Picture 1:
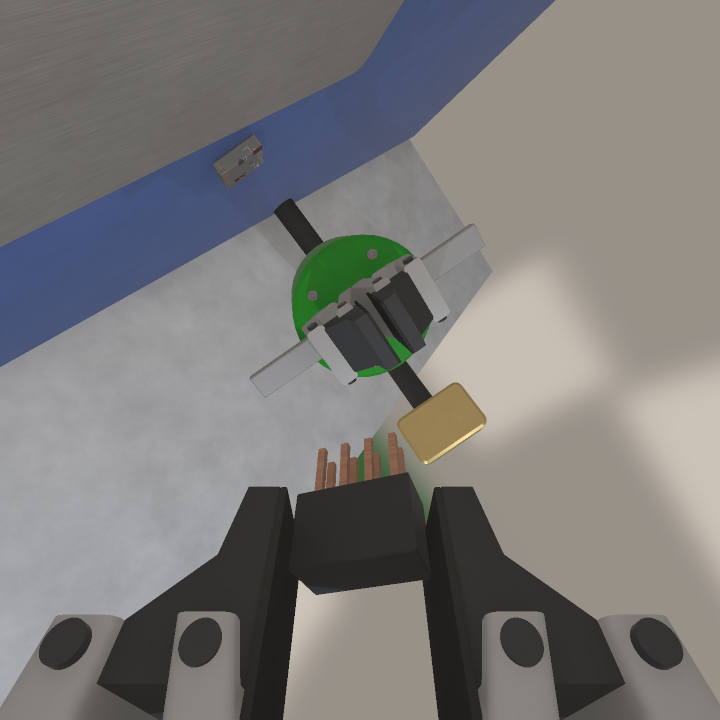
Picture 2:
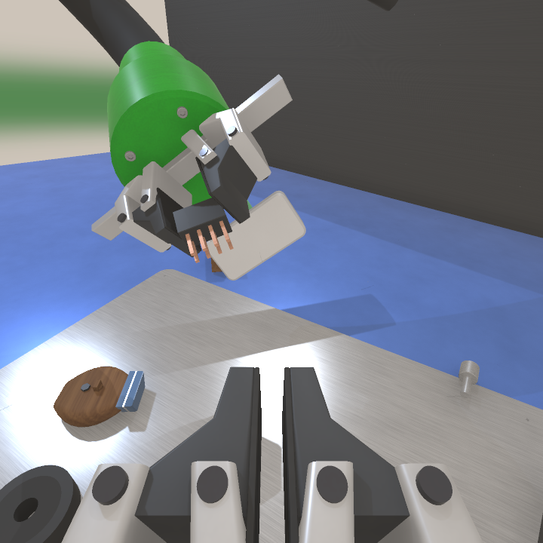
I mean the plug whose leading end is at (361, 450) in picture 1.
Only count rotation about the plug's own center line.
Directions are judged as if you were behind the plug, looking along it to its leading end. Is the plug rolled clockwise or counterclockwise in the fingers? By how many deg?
19 deg counterclockwise

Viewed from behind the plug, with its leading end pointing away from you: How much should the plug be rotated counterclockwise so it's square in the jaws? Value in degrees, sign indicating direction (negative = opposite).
-19

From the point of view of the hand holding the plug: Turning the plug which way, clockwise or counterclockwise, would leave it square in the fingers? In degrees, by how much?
19 deg clockwise

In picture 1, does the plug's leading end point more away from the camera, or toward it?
Away
